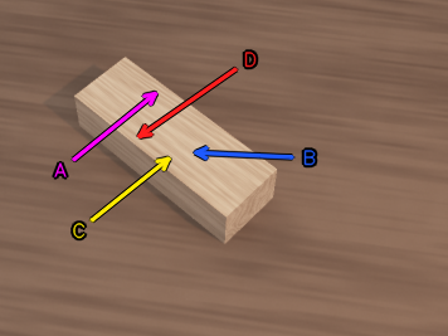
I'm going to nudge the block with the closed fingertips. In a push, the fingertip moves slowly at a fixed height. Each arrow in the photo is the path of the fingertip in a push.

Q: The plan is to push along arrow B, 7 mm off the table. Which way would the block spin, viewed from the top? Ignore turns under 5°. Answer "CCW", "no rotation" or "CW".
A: CW
